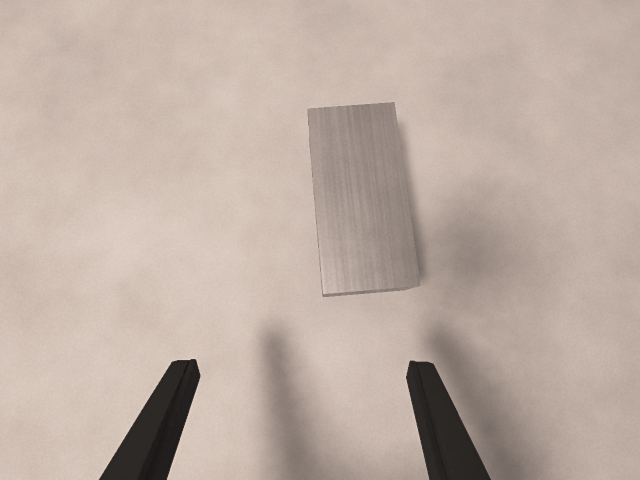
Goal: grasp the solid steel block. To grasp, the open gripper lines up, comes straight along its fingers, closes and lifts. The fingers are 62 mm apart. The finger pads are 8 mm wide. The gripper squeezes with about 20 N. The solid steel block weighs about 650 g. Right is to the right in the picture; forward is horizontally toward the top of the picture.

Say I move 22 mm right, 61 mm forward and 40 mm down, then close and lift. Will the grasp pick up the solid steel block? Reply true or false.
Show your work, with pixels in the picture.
Open fingertips: (287, 208) and (427, 209)
Their height above the table: 16 mm
Way in: clear.
The fingers overlap it by 19 mm from their tips.
Width at the pads: 39 mm
Once gripped, the pads press on it about 5° from head-on.
Weight: about 650 g
Center of mass: (357, 202)
The pads can hold that.
Answer: true

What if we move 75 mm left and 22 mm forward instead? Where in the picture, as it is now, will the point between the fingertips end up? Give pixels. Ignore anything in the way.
(62, 294)

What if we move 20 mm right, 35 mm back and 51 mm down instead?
(354, 438)
